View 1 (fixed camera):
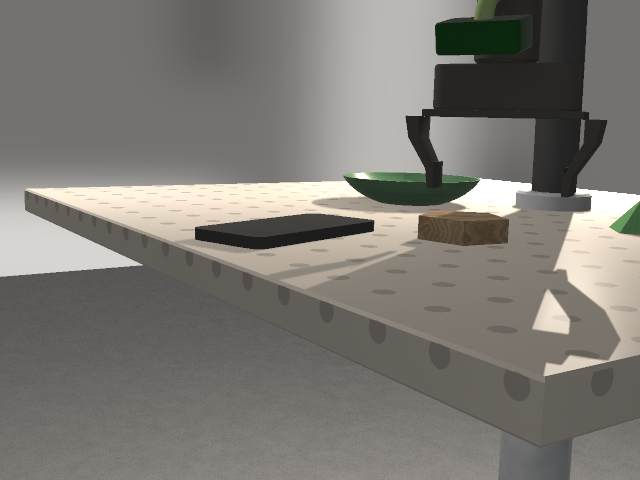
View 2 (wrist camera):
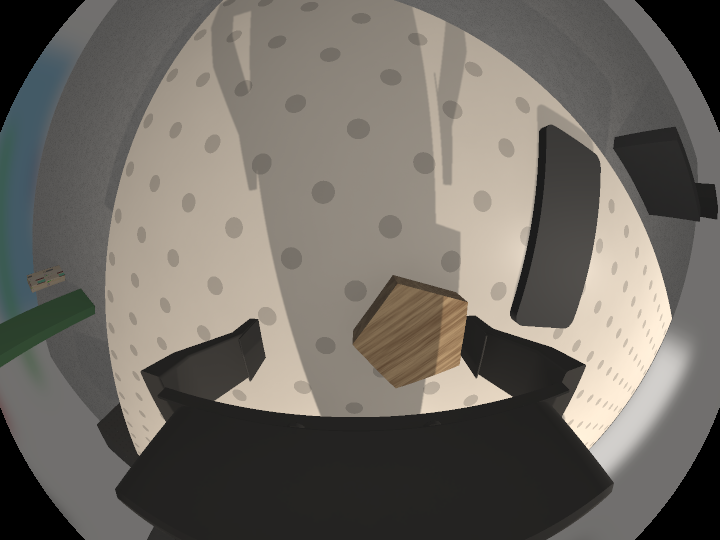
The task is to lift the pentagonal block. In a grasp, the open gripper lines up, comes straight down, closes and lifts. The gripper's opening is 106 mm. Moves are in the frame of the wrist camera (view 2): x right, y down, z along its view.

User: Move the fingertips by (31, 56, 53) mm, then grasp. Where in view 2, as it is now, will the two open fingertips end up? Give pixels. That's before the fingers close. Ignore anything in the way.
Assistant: (333, 389) and (465, 381)

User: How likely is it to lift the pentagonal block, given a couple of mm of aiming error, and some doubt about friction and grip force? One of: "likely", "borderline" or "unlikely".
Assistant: unlikely
